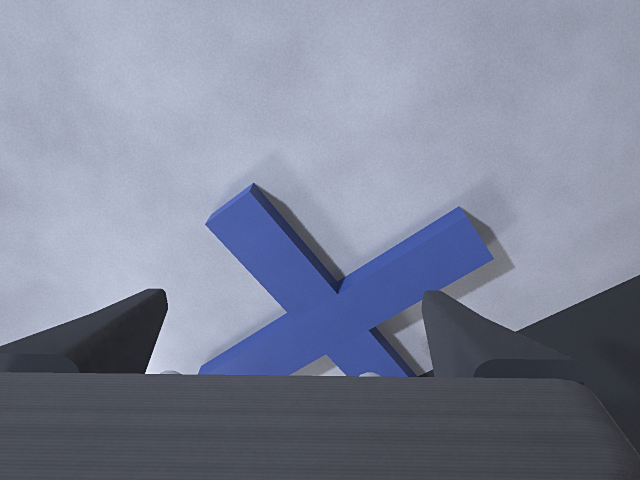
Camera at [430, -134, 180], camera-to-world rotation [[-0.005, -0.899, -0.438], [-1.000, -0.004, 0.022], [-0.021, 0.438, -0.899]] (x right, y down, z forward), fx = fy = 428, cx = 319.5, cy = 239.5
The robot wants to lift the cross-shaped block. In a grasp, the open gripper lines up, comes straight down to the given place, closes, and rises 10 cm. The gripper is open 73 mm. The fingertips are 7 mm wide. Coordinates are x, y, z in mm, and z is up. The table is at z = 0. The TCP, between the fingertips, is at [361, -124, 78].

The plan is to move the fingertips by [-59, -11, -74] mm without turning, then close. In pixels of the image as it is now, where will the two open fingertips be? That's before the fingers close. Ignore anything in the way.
[258, 315] and [404, 316]

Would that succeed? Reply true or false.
true
